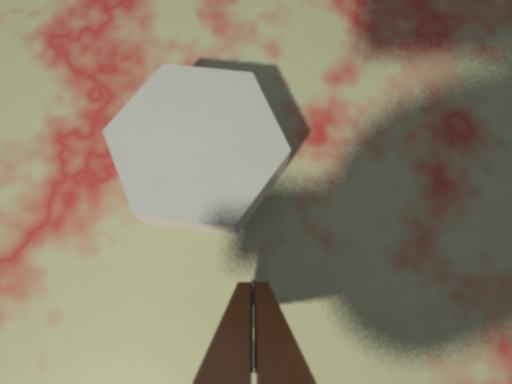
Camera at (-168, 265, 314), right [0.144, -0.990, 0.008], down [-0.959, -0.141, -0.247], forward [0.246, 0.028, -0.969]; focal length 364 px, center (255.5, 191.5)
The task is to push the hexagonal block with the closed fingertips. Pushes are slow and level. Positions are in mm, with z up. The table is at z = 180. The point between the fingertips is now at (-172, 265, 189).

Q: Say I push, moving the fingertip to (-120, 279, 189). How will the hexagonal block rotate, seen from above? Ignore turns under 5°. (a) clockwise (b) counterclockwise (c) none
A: b

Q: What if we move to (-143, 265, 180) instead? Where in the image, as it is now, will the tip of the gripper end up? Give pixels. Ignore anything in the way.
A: (264, 218)

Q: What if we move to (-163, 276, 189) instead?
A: (224, 266)
